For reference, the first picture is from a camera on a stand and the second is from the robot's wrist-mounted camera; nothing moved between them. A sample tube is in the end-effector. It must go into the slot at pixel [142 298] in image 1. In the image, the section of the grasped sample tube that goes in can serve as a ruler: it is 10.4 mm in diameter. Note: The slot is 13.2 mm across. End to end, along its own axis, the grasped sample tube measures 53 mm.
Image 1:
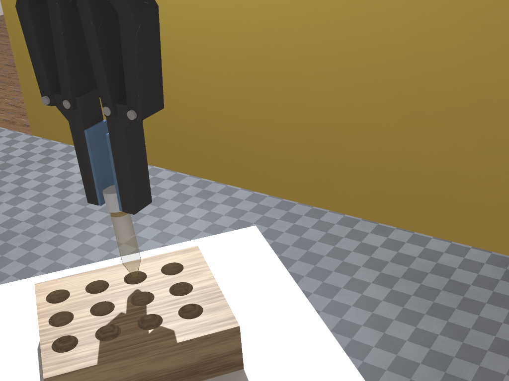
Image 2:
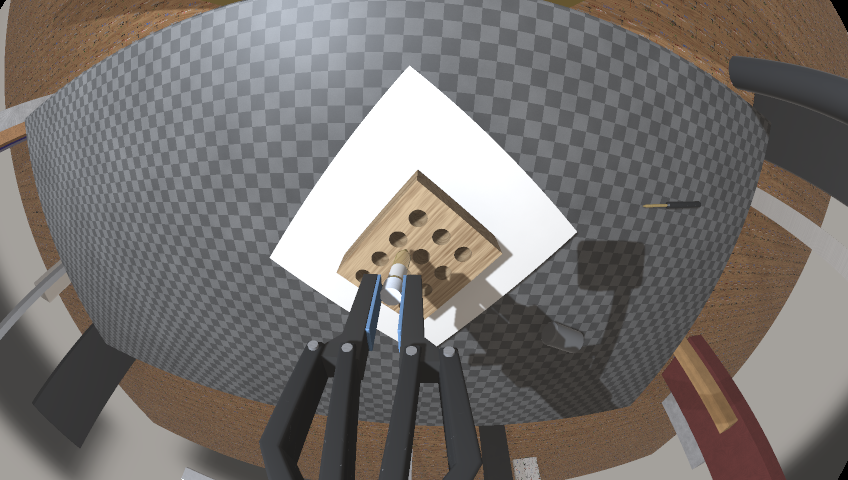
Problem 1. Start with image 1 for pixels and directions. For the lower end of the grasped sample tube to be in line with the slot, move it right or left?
Right

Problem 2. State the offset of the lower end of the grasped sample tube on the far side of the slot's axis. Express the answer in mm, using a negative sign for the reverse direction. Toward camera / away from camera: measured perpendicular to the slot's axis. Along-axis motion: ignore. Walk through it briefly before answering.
Image 1: leading end at (135, 275), slot at (142, 298)
Image 2: leading end at (405, 250), slot at (421, 256)
Let g be the gap along the axis, d the offset away from image 1's camera, and s the offset to the right in image 1
s ≈ -1.7 mm
In image 1 it looks 13.4 mm out along the axis: 0.82 g + 0.58 d = 13.4
In image 2 it looks -4.0 mm out along the axis: 0.52 g - 0.6 d - 0.61 s = -4.0
Solving: g = 6.4 mm, d = 14.0 mm
Answer: 14.0

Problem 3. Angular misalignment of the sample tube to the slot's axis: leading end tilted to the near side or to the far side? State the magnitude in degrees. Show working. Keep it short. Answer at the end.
If it were straight, the sample tube would be seen about 57° from end-on
It's seen about 62° from end-on
Its rear end leans 62 - 57 = 5° to the far side, so its leading end points to the near side
Answer: Near side, 5°

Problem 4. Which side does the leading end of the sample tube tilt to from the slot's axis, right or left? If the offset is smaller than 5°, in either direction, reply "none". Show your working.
Leading end at (135, 275)
50 mm back along its center line: (115, 194)
If it were straight, that would be at (121, 197)
The difference has a component of 5.0 px left
At about 1.93 px/mm, that's 5.0 / 1.93 = 2.6 mm
Its rear end leans asin(2.6 / 50) = 3° that way, so its leading end points right
Answer: none

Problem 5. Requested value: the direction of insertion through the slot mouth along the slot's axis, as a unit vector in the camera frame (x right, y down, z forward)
[0.07, 0.89, 0.46]

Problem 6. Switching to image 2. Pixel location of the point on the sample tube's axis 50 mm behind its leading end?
(391, 293)

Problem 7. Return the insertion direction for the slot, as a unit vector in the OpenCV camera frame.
[0.02, -0.49, 0.87]

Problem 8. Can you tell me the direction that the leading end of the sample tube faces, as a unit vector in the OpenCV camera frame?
[0.12, -0.47, 0.88]

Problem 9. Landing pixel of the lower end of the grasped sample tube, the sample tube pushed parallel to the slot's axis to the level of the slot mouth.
(406, 246)

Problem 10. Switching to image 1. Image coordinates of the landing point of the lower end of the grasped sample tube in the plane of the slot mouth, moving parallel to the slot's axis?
(136, 285)

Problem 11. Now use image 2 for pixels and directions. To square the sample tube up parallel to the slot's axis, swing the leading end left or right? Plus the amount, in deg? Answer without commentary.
Left, 6°

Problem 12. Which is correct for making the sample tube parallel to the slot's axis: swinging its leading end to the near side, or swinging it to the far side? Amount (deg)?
Near side, 1°

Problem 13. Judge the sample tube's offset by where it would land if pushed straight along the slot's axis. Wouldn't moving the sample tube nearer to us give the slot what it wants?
No
